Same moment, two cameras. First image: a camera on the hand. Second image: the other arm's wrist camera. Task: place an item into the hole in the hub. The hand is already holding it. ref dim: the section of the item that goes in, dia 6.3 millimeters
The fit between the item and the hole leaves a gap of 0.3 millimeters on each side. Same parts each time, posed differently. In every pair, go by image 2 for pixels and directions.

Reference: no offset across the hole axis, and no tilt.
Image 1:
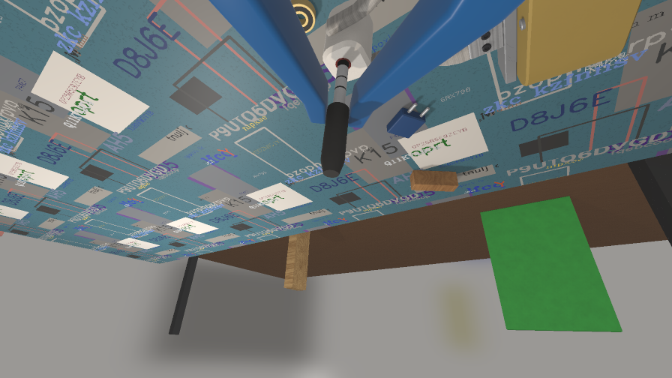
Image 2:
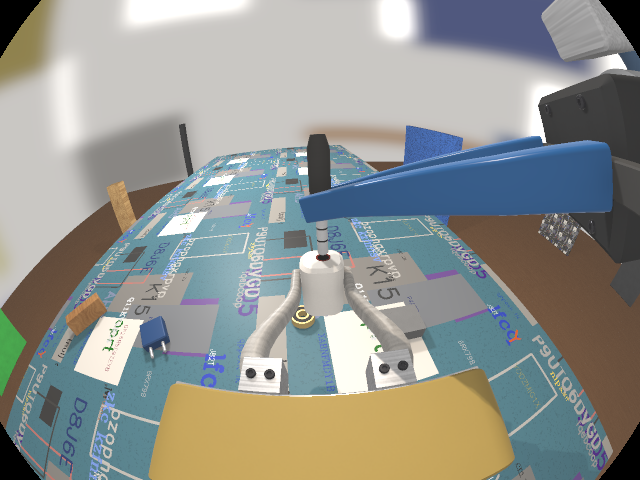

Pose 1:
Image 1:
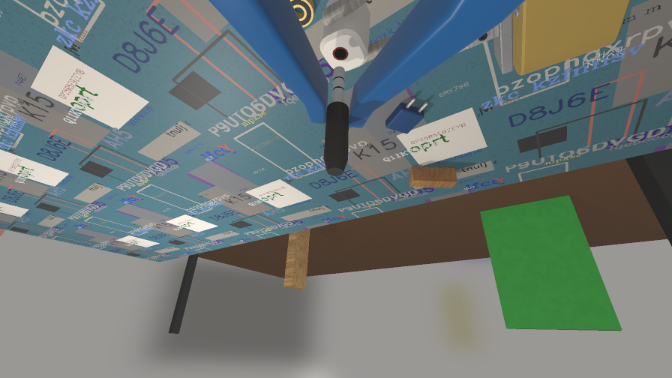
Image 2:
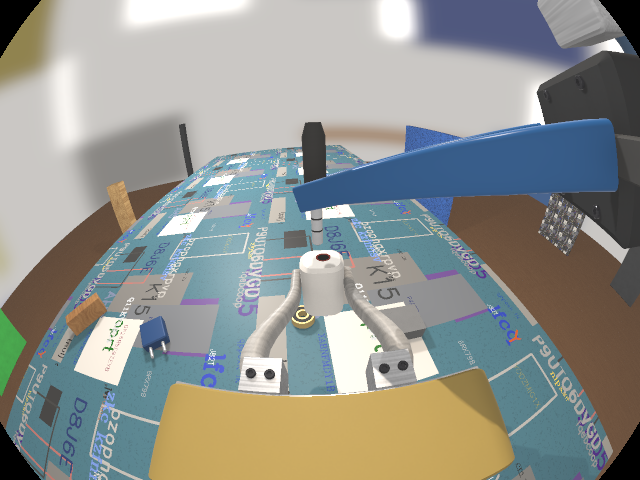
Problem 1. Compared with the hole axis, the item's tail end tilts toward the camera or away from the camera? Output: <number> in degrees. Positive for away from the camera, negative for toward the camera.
-4
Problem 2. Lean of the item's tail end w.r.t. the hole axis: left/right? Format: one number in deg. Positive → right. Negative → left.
1
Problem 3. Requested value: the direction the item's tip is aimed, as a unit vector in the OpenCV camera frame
[0.03, 0.85, 0.52]
